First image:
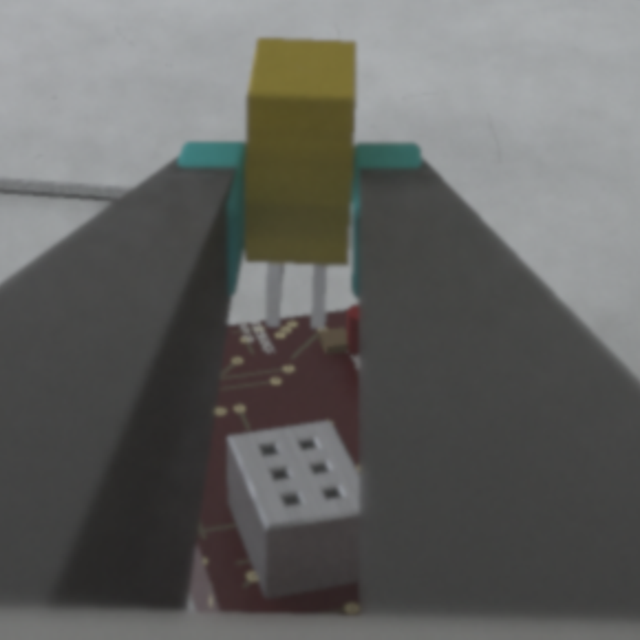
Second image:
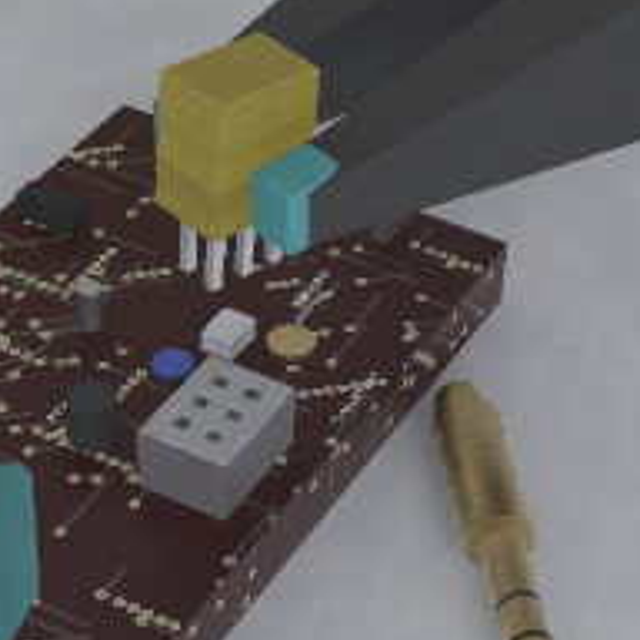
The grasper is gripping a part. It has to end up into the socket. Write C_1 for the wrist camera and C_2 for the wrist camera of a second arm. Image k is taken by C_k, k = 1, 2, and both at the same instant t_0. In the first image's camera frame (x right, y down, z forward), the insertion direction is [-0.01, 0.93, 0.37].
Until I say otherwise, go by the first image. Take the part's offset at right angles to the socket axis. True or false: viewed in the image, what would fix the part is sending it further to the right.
True
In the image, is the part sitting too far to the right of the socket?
No
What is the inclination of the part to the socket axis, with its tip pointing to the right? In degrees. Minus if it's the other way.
-0.6
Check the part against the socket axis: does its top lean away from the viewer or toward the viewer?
toward
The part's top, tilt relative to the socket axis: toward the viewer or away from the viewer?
toward
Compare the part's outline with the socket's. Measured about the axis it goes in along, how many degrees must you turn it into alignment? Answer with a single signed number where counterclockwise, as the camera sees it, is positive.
+18.5 degrees
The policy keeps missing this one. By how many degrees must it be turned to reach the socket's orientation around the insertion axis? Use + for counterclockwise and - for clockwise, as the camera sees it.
18.5°
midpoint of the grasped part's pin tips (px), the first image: (297, 299)
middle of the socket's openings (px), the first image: (300, 469)
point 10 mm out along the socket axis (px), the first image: (302, 400)
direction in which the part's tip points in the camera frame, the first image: [-0.02, 0.91, 0.41]
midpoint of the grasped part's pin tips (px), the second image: (230, 263)
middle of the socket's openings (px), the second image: (217, 407)
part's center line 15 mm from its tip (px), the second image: (235, 165)
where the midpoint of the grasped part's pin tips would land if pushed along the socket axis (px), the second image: (227, 406)
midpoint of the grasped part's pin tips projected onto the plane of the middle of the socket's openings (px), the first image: (293, 475)
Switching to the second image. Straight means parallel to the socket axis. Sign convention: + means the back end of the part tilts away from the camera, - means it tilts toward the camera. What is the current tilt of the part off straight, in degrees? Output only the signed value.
+2.3
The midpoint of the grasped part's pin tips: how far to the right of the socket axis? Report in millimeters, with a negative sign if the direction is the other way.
+1.4
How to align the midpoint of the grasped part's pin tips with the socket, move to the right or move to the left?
left
